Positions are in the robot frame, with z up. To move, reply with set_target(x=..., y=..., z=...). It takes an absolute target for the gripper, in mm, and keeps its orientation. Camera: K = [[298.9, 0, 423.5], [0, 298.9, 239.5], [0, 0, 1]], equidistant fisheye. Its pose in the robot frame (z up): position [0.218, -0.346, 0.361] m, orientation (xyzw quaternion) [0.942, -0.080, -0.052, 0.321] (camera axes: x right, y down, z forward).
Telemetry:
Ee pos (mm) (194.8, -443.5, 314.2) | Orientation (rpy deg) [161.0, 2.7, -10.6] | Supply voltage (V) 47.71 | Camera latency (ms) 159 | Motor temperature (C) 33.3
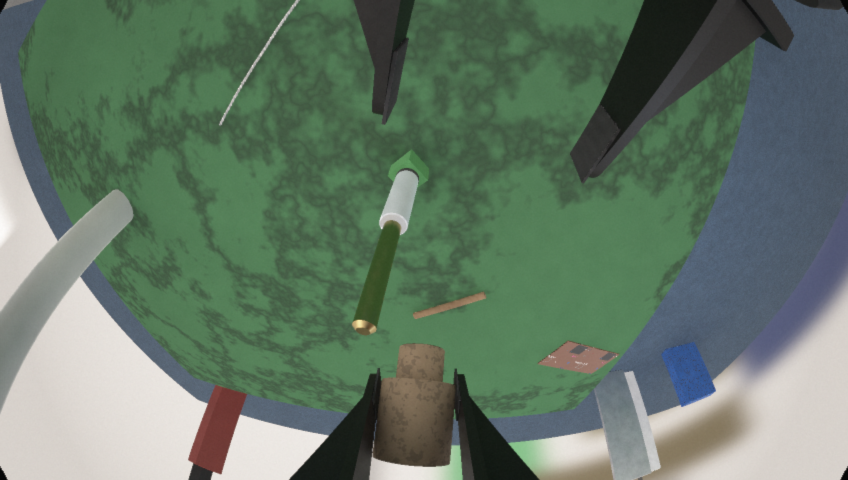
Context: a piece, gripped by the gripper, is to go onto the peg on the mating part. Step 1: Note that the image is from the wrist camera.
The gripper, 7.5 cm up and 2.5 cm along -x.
set_target(x=169.8, y=-443.5, z=389.2)

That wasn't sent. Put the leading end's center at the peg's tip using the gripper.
set_target(x=172.9, y=-438.1, z=308.8)
